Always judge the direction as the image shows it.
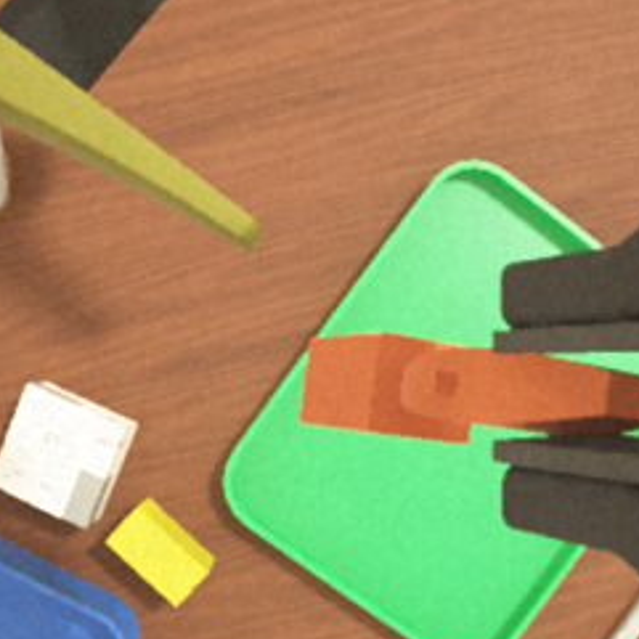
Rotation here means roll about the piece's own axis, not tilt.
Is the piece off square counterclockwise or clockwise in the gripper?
clockwise
